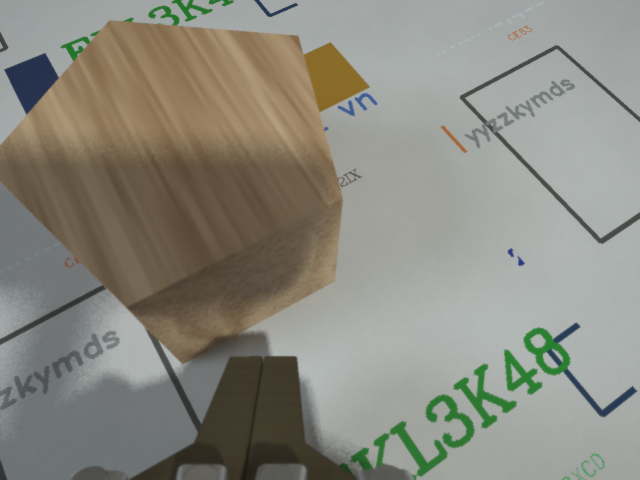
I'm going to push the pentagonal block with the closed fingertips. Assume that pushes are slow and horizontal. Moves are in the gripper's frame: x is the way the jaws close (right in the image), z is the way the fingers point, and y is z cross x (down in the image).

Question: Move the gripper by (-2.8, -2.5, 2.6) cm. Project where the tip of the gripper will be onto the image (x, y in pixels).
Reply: (155, 250)

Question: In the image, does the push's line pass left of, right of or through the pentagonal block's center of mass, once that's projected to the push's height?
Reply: Left of it

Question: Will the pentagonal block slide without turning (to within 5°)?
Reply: No
